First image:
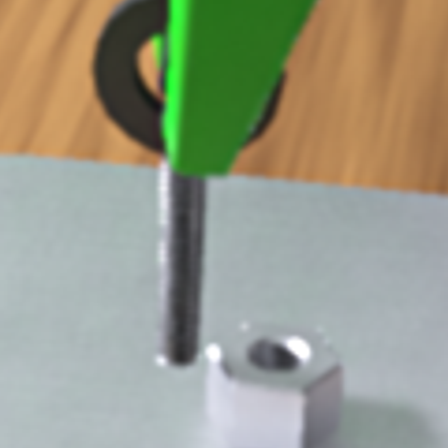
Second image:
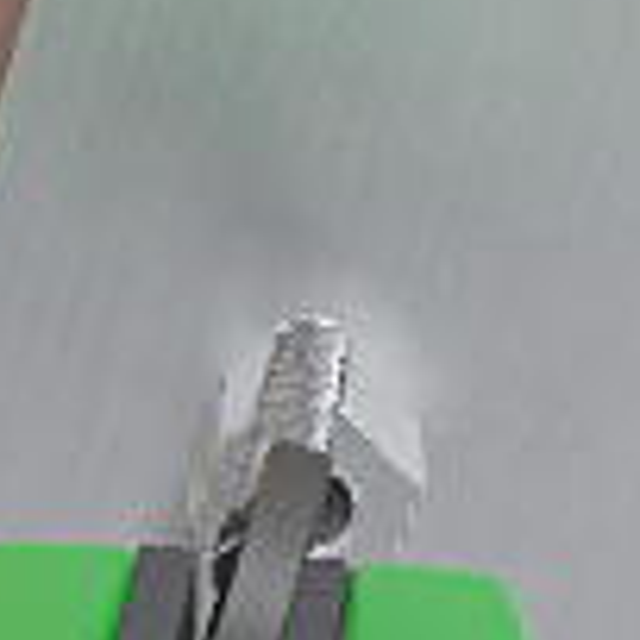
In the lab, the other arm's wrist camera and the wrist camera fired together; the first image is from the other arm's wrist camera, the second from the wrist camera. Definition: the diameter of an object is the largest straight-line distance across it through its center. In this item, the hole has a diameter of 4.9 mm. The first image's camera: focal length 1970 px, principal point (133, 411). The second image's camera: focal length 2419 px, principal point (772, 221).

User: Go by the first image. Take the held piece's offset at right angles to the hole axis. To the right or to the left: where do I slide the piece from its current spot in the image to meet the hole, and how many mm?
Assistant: To the right, 9.1 mm

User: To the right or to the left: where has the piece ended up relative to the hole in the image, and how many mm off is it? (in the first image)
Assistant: To the left, 9.1 mm

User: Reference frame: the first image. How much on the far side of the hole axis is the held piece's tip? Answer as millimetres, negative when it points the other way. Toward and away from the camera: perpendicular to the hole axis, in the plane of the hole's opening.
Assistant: -1.4

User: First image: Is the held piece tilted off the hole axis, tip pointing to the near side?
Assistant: No

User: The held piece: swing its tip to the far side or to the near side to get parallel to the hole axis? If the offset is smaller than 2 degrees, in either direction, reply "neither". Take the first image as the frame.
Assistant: Near side
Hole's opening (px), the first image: (276, 354)
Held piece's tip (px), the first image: (177, 356)
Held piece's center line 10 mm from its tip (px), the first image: (181, 269)
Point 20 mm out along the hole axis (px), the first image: (288, 163)
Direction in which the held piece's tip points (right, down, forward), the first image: [-0.02, 0.75, 0.66]
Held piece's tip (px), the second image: (311, 350)
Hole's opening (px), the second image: (306, 511)
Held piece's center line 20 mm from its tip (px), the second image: (269, 524)
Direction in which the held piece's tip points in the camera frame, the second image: [-0.09, -0.32, 0.94]
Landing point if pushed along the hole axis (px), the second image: (311, 348)
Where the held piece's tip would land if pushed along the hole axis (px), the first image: (177, 358)
